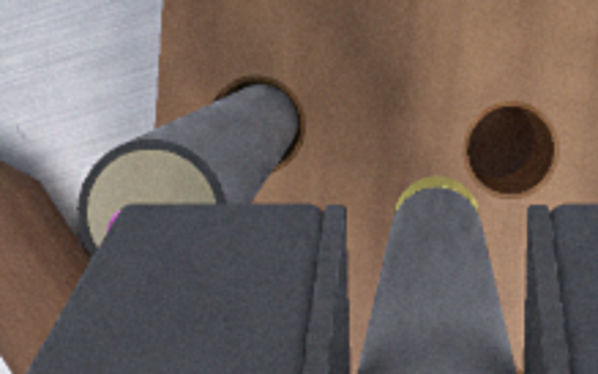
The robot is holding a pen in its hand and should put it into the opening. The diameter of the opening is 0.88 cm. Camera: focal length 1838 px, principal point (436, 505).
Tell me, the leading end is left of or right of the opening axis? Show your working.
Leading end at (436, 218), opening at (511, 150)
Gap along the axis ≈ 25.5 mm
Pushed straight in, it lands at (426, 194)
Its miss has a component of 84.5 px left
Scale that way ≈ 9.94 px/mm
Offset = 84.5 / 9.94 = 8.5 mm
So: left
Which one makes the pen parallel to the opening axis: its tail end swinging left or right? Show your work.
Leading end at (436, 218)
50 mm back along its center line: (436, 298)
If it were straight, that would be at (470, 296)
The difference has a component of 33.3 px left
At about 16.39 px/mm, that's 33.3 / 16.39 = 2.0 mm
Its tail end leans asin(2.0 / 50) = 2° that way, so its leading end points right
So: right
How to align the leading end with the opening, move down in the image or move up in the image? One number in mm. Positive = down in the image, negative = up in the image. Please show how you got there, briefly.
Leading end at (436, 218), opening at (511, 150)
Gap along the axis ≈ 25.5 mm
Pushed straight in, it lands at (426, 194)
Its miss has a component of 43.1 px down in the image
Scale that way ≈ 10.08 px/mm
Offset = 43.1 / 10.08 = 4.3 mm
So: -4.3
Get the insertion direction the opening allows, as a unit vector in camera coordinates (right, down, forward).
[-0.04, -0.25, 0.97]
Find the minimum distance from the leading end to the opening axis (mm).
9.5 mm
